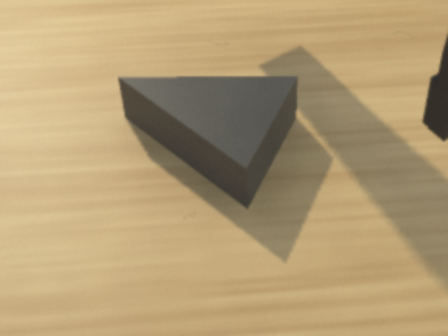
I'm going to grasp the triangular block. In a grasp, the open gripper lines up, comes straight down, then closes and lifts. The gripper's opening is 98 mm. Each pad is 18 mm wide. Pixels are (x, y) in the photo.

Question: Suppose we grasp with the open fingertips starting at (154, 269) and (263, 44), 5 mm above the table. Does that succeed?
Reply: Yes
